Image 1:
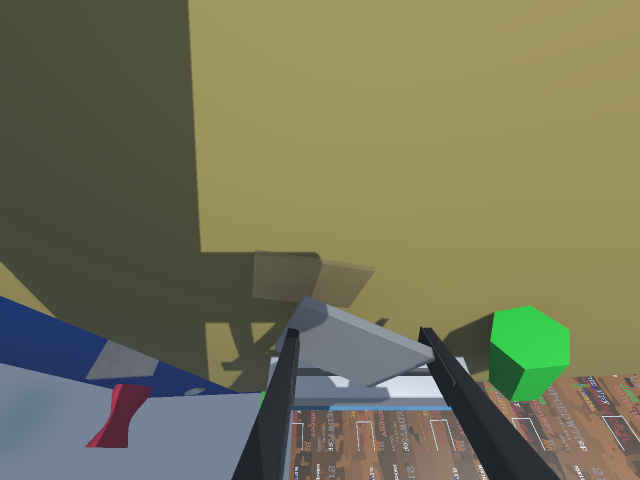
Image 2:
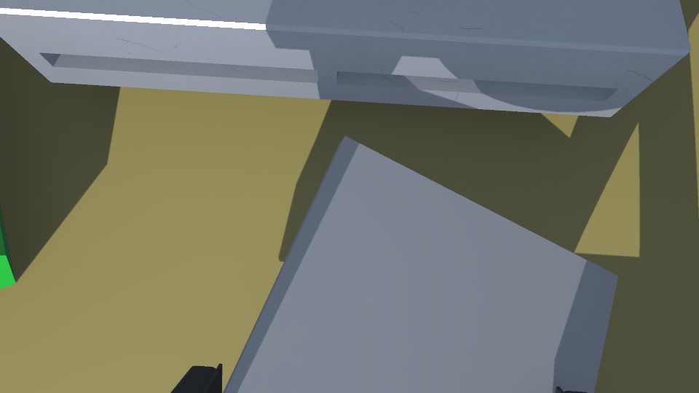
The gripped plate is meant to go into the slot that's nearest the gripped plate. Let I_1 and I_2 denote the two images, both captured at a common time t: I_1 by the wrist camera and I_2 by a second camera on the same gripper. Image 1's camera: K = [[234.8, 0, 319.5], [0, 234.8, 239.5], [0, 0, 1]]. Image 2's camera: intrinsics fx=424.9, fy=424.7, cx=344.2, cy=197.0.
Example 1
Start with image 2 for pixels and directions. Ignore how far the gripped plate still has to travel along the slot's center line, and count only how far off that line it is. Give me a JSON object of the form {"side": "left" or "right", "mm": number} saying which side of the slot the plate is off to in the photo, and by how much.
{"side": "right", "mm": 0.7}
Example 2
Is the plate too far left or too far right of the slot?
right
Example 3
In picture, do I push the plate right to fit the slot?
No
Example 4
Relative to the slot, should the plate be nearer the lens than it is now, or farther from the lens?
Farther
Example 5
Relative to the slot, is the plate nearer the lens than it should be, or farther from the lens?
Nearer
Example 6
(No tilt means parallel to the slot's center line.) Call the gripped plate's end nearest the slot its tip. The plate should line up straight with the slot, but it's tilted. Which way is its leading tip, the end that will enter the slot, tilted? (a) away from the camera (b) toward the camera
a
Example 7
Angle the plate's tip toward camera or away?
toward
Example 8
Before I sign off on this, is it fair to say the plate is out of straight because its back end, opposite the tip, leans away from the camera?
No
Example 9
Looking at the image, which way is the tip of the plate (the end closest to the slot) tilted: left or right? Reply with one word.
right
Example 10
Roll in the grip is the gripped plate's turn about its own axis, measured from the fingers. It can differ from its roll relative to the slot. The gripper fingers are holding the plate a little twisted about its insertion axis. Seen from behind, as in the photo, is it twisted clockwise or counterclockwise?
Clockwise
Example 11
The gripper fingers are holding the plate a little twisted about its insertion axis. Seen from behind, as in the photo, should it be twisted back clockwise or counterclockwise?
Counterclockwise
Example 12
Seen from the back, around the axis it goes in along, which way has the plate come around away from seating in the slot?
Clockwise
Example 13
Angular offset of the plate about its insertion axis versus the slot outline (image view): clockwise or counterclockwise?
clockwise
